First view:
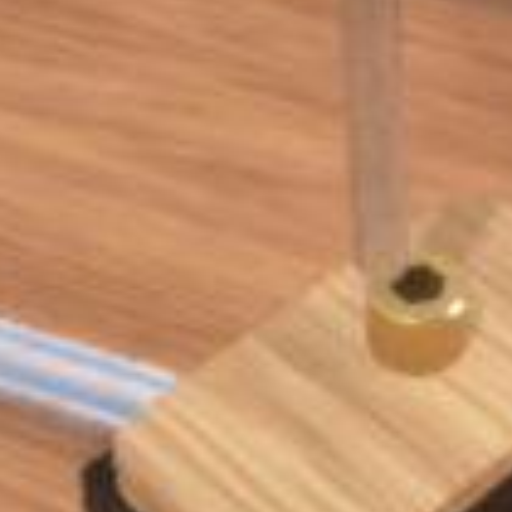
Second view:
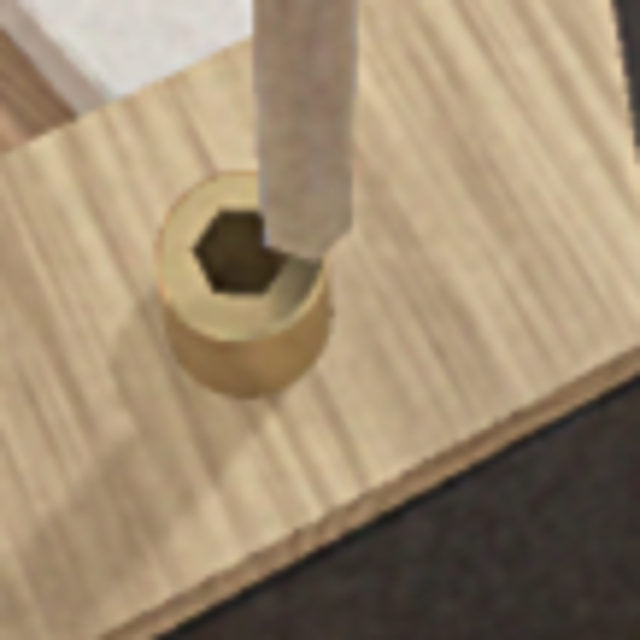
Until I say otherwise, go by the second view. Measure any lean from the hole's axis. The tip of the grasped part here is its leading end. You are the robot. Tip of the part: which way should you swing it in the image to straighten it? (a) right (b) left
a
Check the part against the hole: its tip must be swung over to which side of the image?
Right
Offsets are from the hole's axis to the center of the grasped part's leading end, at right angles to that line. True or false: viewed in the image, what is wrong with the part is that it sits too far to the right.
True
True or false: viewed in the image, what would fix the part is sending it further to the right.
False
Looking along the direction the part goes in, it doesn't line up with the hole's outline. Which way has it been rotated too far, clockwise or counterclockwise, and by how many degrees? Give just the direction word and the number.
clockwise 15
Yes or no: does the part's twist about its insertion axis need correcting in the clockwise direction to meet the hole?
No
